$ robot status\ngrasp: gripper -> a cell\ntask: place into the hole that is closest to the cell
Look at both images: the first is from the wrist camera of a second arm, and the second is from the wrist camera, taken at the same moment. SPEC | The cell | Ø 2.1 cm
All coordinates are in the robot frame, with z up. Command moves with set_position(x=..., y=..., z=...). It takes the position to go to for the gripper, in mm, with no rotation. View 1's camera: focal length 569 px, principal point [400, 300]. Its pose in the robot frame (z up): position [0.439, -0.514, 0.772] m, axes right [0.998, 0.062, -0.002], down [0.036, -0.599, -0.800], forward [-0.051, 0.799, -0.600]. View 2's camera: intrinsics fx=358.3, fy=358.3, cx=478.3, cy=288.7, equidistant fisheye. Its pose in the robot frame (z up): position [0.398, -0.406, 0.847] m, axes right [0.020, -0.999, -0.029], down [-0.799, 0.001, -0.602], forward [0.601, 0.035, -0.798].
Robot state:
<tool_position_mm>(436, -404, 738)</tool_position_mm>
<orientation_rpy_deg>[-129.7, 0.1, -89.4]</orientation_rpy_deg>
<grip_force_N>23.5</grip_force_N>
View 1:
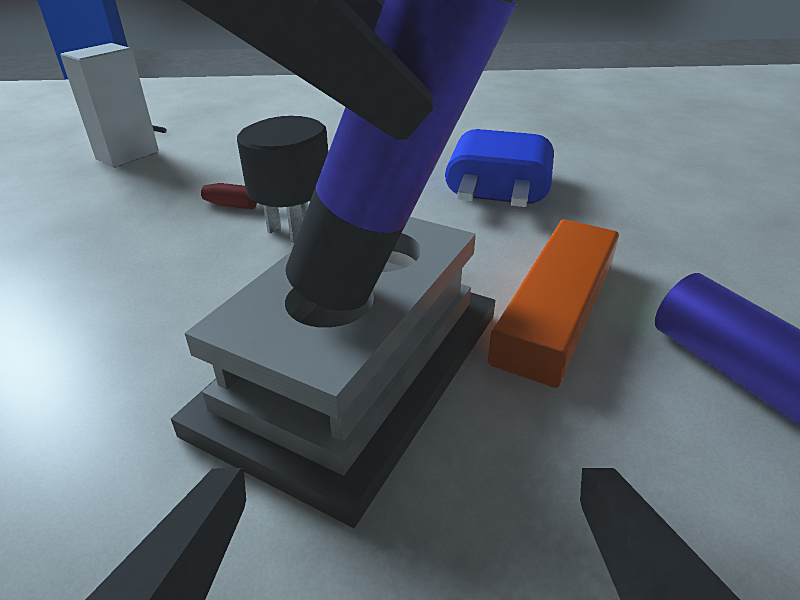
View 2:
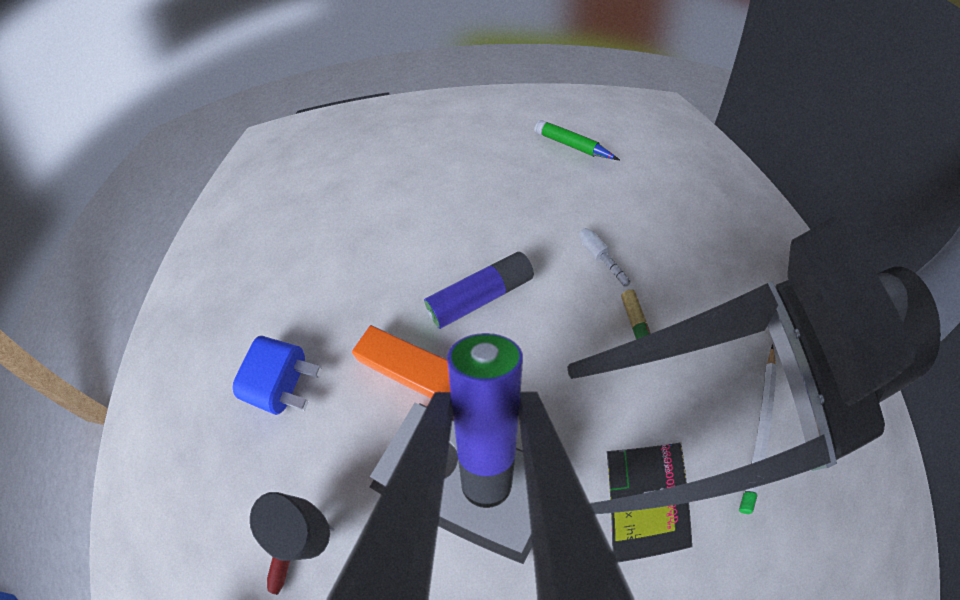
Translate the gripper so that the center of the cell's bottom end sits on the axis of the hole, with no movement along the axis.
set_position(x=436, y=-404, z=738)
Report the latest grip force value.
23.5 N
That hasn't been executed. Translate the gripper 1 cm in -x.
set_position(x=426, y=-404, z=738)
